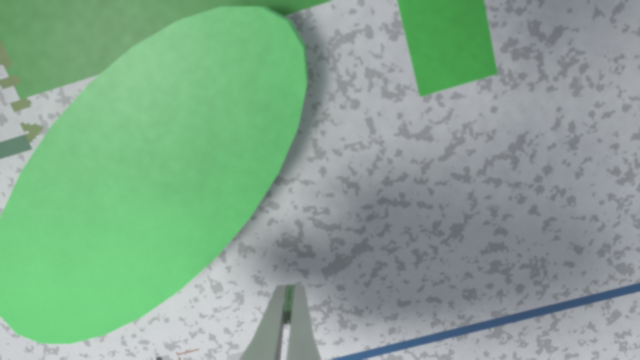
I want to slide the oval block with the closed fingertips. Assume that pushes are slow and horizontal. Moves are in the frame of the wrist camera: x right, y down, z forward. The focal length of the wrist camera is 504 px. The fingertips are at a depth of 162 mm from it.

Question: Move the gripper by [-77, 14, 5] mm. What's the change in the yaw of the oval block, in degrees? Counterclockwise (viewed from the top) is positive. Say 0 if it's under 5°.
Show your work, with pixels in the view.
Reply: The push goes from [290, 290] to [59, 330].
In the view, it goes mostly left.
The center of mass is at [146, 185]. Projected to the push's height, it's at [142, 189].
The push's line passes below the center of mass.
Pushing left, below the center of mass, turns it clockwise.
Answer: -6
